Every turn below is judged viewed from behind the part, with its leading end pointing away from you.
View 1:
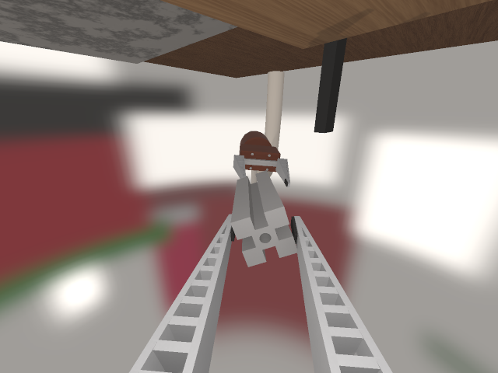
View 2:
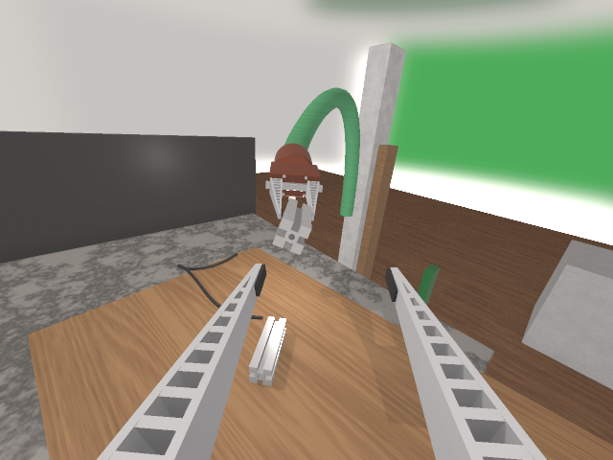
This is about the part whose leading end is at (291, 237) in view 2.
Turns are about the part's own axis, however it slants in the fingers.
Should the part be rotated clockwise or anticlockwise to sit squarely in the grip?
clockwise
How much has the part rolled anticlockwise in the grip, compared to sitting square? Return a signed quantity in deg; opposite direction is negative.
18
